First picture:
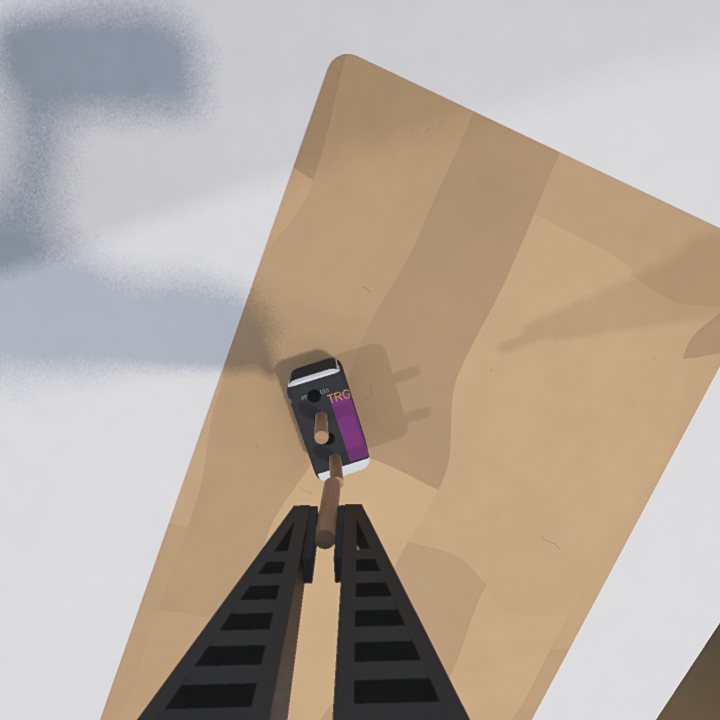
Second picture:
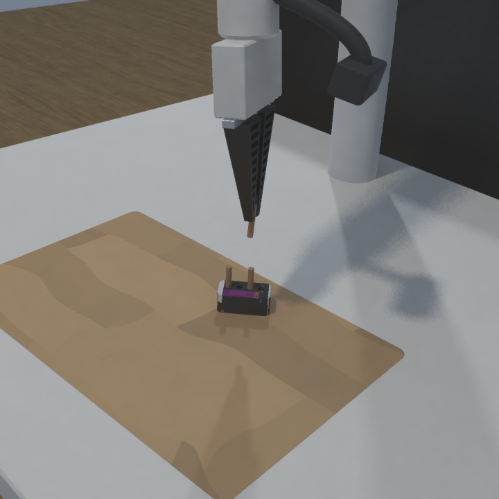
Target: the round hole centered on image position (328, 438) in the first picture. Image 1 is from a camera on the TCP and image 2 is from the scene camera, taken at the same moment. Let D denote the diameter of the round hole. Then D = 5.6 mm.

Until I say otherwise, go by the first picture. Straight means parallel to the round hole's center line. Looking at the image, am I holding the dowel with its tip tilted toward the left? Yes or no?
No
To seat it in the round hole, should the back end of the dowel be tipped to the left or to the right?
right
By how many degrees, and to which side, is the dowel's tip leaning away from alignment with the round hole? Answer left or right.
5 degrees, right
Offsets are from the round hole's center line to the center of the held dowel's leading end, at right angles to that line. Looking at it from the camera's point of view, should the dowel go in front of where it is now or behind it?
behind
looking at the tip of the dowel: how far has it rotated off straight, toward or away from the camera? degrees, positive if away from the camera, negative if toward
+3°
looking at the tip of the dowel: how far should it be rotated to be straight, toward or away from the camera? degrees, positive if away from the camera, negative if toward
-3°
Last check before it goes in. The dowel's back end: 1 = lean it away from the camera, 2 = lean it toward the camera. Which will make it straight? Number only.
1
